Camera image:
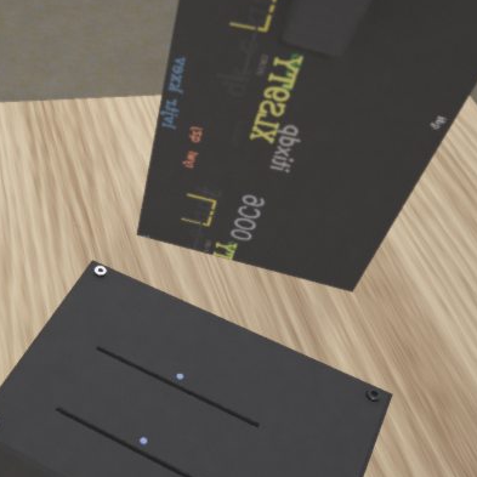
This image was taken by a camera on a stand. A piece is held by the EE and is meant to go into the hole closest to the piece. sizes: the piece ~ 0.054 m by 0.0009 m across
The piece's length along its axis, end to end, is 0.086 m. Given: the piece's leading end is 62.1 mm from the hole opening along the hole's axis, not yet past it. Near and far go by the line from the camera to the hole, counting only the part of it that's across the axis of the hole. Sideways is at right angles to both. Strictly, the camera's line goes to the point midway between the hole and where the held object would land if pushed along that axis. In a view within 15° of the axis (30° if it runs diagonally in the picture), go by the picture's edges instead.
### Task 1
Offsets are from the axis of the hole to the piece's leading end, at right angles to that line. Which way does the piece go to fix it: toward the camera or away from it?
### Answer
Away from the camera, 3.1 mm.

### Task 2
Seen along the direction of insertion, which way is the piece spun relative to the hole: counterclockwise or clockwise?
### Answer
It's spun counterclockwise.

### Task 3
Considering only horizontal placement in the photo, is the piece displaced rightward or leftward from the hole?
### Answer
It's displaced rightward.

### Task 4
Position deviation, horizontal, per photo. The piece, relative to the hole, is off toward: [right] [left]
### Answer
Right

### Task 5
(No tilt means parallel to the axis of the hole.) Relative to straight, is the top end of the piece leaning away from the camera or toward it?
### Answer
It leans 8.2 degrees toward the camera.

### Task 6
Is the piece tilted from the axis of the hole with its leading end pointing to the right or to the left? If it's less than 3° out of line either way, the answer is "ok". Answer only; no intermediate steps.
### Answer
ok

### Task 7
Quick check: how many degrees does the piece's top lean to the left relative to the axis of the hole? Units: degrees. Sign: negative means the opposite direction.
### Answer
1.2

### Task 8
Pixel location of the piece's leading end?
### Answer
[241, 261]

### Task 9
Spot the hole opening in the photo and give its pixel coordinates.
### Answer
[175, 385]

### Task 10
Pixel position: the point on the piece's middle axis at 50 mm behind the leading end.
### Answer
[294, 116]

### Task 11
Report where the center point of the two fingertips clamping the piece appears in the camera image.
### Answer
[318, 15]

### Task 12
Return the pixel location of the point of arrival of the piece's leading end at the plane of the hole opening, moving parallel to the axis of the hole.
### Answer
[186, 397]
